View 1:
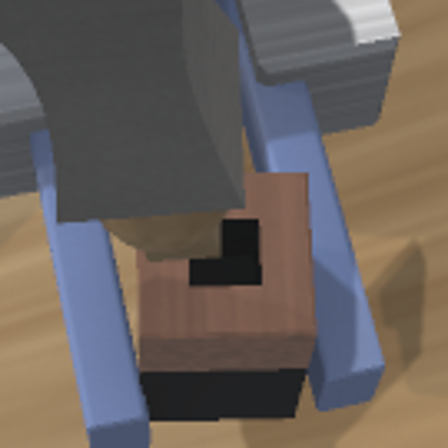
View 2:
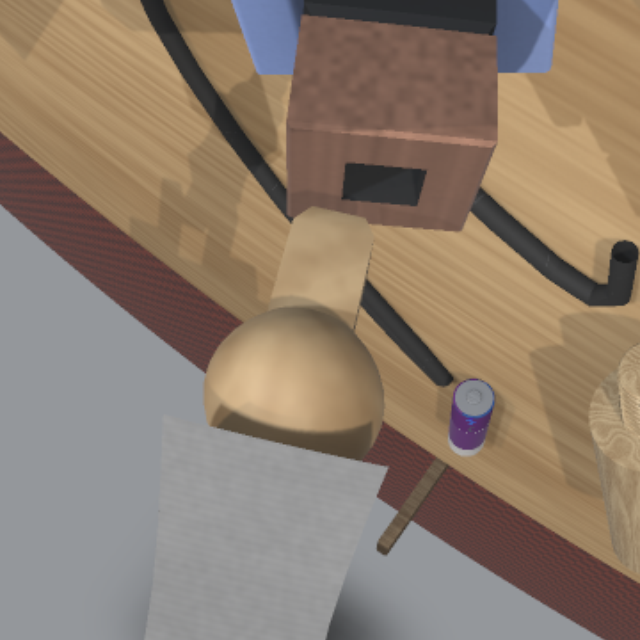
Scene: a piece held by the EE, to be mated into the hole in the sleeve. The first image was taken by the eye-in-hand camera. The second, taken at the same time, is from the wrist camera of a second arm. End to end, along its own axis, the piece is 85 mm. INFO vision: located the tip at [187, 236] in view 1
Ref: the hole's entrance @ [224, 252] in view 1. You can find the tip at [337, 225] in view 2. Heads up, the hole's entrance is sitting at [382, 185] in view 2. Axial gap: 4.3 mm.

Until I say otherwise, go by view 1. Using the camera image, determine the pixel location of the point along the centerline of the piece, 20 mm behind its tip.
[153, 135]
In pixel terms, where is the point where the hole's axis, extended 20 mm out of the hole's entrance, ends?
[232, 168]
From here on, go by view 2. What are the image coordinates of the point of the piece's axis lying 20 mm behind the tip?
[282, 447]
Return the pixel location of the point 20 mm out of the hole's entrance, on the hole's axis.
[371, 408]
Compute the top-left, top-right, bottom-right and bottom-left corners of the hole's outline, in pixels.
[345, 162], [427, 169], [417, 206], [341, 199]
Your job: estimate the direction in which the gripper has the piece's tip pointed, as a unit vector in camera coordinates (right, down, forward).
[0.14, -0.82, 0.55]
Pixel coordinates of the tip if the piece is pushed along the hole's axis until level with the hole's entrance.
[341, 181]
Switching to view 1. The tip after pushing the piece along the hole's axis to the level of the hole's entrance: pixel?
[186, 253]
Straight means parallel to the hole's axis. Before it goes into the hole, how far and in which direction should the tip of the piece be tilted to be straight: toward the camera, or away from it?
4° away from the camera
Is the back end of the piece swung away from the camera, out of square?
Yes
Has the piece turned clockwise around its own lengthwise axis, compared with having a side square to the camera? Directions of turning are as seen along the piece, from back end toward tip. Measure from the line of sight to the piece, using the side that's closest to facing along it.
yes
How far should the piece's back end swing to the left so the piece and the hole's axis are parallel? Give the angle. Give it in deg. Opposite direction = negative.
-9
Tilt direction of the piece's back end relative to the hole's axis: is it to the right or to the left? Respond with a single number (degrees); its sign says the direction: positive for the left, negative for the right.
9
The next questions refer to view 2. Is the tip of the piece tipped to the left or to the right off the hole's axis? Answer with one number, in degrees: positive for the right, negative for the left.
9
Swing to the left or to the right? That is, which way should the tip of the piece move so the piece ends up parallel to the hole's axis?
left
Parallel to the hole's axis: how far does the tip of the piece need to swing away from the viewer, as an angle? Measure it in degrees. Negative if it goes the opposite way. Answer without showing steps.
-5
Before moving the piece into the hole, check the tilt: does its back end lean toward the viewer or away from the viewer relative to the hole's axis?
toward
